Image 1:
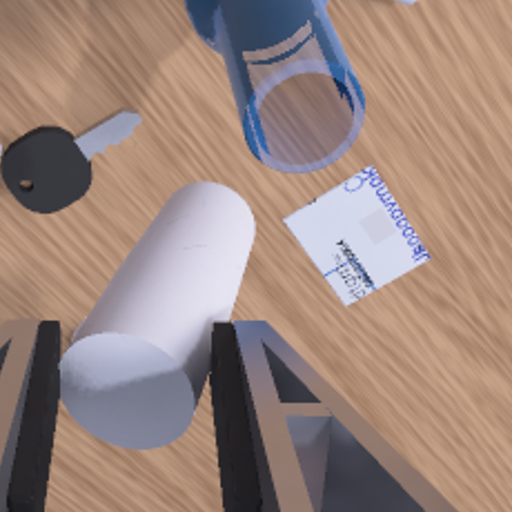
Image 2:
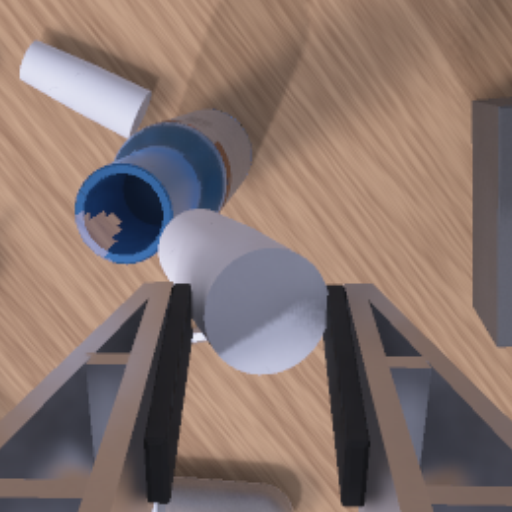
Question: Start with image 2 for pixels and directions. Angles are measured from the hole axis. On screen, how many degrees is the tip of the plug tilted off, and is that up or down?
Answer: 2°, up

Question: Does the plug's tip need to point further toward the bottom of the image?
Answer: Yes

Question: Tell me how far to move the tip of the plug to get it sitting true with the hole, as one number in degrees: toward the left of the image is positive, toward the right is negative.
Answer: -20°

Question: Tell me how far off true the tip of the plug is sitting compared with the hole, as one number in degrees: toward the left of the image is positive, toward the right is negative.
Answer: 20°

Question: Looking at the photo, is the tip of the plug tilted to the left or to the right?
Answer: To the left.

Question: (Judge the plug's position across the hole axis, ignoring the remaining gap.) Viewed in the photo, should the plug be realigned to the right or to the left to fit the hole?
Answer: Left

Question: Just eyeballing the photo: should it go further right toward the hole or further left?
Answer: It should go further left.

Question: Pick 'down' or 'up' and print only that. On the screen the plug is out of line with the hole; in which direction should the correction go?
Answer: up

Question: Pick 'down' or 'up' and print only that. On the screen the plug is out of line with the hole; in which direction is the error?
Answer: down

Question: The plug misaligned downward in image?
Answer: Yes
